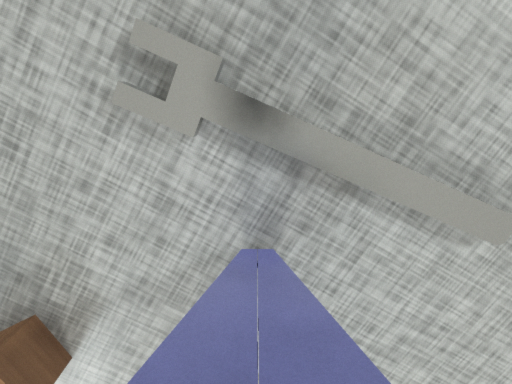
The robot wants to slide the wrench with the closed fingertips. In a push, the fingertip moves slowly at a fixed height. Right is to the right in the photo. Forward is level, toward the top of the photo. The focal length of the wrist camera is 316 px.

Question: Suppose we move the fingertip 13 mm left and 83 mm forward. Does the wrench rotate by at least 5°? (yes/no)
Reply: yes

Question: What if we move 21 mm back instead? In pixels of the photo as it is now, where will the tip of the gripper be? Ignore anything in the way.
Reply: [257, 300]

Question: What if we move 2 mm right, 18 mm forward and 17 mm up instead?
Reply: [262, 240]
